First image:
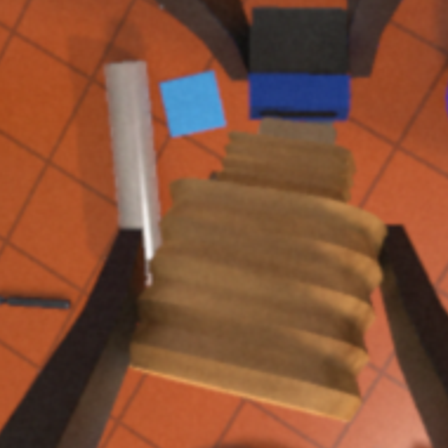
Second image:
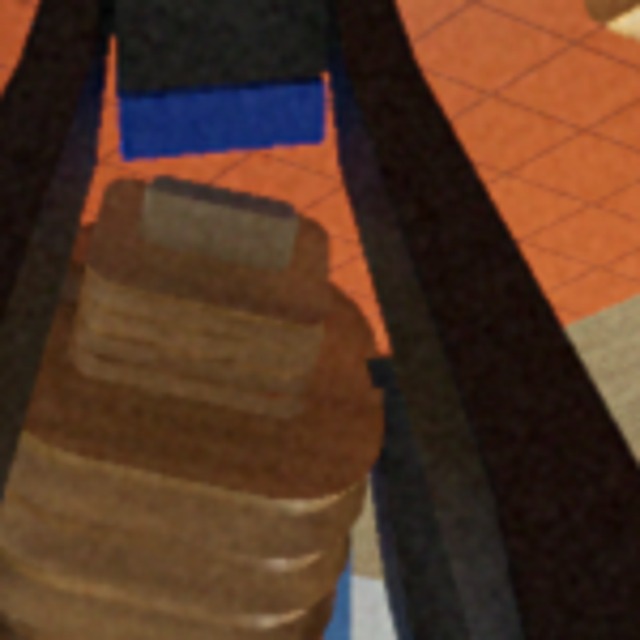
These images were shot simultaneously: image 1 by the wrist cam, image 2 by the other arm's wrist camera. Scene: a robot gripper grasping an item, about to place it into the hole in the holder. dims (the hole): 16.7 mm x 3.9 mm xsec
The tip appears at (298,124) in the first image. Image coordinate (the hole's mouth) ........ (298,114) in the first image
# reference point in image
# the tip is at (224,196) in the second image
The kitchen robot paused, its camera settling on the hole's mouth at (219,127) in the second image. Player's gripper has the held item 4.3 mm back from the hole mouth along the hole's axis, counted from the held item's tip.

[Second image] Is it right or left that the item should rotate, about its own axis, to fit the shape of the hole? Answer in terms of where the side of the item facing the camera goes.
right

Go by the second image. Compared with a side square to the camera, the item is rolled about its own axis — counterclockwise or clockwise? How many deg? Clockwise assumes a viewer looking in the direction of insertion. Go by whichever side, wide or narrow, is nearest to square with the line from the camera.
4.5° clockwise

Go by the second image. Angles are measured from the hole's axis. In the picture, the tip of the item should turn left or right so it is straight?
left

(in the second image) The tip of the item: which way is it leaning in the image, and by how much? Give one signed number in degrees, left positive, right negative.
-11.6°

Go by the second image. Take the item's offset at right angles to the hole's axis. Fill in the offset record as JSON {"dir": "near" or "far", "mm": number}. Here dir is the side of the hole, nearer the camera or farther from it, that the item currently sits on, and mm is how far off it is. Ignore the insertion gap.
{"dir": "near", "mm": 5}

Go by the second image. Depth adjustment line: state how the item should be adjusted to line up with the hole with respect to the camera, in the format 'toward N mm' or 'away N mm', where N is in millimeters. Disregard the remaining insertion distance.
away 5 mm

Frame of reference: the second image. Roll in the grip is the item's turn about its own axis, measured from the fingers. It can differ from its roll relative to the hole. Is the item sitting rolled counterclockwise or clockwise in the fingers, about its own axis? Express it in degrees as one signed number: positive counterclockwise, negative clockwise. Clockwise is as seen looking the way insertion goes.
11.8
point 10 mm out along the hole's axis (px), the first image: (298,160)
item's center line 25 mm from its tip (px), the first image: (271,247)
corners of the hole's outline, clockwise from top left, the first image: (258,109), (339,111), (337,118), (259,116)
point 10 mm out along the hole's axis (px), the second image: (219,207)
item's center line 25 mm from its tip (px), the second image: (179,393)
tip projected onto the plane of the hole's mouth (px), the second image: (224,160)
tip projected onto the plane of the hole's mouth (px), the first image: (298,104)
